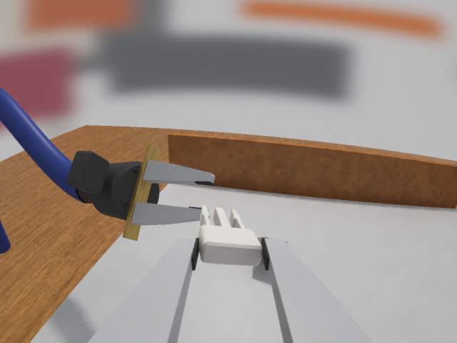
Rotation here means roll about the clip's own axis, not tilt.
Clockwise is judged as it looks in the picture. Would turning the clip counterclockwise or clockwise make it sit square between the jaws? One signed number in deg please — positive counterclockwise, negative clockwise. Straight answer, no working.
12
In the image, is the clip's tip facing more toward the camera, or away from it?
away
